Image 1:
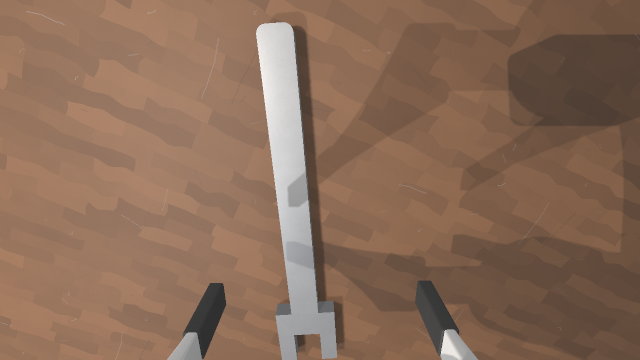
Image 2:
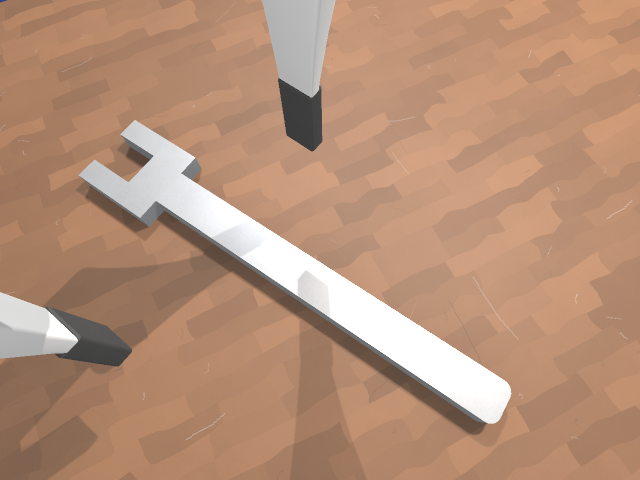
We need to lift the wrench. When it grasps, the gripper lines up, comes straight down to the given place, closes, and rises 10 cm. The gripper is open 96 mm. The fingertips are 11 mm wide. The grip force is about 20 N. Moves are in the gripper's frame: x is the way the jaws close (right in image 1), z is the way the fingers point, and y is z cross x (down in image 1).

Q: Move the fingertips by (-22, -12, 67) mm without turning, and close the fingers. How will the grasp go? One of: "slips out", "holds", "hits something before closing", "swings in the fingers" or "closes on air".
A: holds

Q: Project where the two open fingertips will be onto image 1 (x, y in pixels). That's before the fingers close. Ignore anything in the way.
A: (221, 214) and (356, 213)

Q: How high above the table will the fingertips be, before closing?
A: 3 mm
